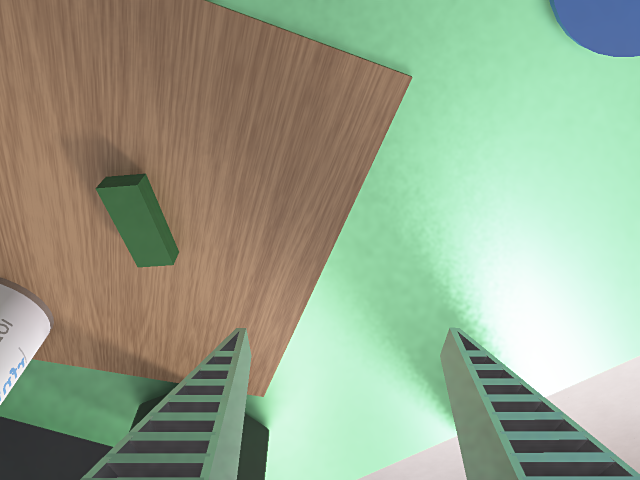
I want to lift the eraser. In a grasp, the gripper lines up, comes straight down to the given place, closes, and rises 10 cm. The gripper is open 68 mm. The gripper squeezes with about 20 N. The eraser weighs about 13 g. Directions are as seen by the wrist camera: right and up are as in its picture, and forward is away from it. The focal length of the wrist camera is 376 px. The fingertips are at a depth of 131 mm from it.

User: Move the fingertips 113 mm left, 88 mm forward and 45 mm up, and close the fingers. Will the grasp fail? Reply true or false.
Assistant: false

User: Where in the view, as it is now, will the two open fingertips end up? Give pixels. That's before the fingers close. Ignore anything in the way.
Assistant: (83, 223) and (200, 223)

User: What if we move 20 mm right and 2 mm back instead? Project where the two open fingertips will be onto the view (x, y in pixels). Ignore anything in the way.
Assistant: (305, 344) and (504, 344)

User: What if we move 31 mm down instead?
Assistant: (248, 432) and (444, 432)

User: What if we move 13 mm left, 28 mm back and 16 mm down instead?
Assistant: (182, 429) and (431, 428)

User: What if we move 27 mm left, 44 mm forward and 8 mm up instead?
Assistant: (209, 298) and (356, 298)
